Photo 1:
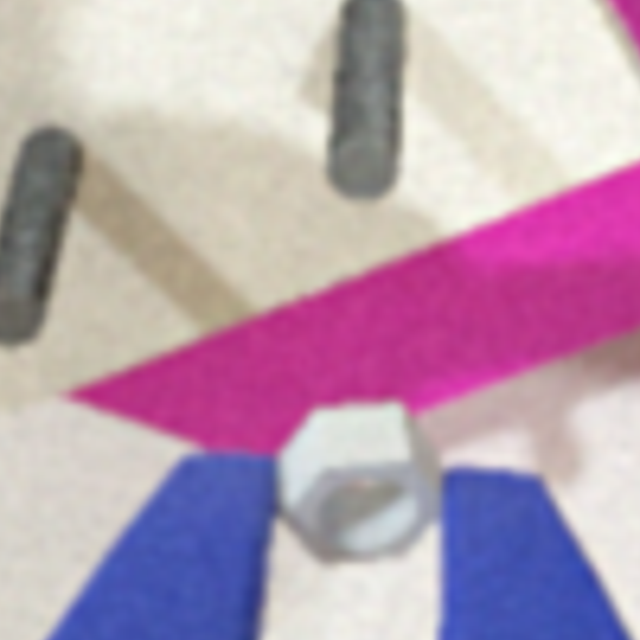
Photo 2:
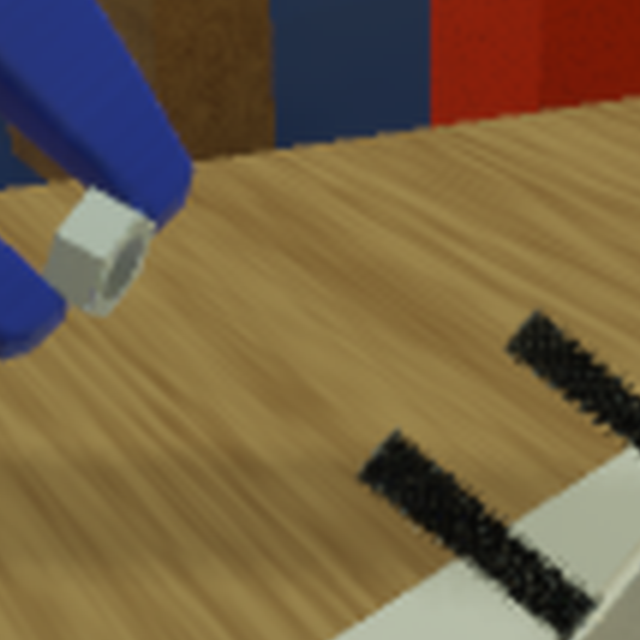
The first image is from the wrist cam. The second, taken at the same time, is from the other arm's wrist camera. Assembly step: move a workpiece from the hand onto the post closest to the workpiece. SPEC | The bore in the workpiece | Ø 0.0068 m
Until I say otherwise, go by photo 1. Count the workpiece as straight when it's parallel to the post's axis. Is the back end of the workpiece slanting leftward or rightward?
It slants rightward.
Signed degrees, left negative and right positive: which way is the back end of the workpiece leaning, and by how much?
+9°
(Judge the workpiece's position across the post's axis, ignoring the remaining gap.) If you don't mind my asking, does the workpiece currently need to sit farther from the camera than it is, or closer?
closer
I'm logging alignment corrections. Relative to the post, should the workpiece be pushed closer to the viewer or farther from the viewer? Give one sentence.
It should be pushed closer to the viewer.
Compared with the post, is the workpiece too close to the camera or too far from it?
Too far
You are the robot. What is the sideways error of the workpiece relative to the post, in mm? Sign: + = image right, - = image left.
+0.8 mm
